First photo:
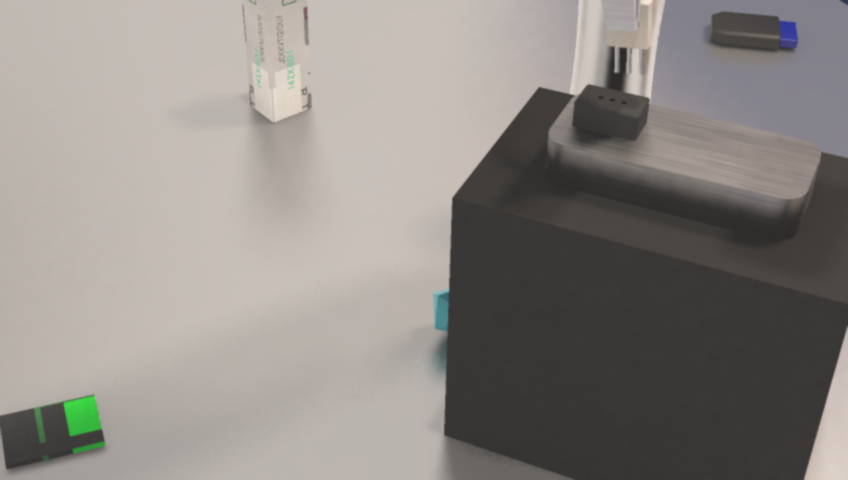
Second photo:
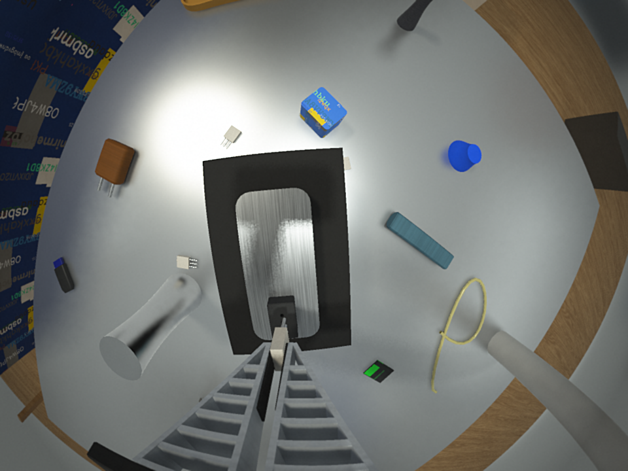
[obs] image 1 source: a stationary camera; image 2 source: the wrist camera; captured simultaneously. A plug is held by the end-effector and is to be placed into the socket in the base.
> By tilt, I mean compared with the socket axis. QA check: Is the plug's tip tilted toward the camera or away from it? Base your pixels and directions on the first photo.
The tip is tilted 9° toward the camera.

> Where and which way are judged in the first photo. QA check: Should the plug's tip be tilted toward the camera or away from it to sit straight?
The tip should be tilted 9° away from the camera.

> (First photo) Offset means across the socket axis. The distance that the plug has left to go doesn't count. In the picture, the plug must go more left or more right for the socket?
More left

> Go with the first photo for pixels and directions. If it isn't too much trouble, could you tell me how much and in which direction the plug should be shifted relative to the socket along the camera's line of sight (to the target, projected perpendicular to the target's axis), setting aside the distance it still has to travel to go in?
2.8 mm away from the camera

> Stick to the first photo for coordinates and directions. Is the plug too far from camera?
No

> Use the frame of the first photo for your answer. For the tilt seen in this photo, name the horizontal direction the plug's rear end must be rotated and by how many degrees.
Right, 6°
